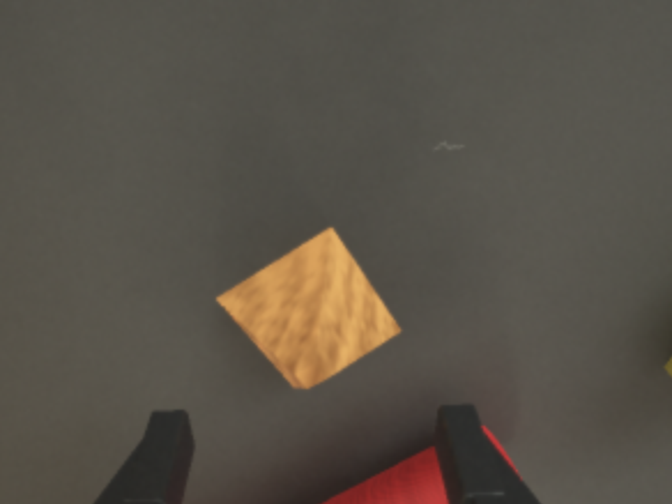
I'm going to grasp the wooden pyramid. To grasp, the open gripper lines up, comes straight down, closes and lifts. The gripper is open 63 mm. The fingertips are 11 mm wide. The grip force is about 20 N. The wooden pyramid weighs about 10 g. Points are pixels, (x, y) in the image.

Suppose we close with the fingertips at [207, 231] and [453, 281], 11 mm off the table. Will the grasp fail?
Yes.
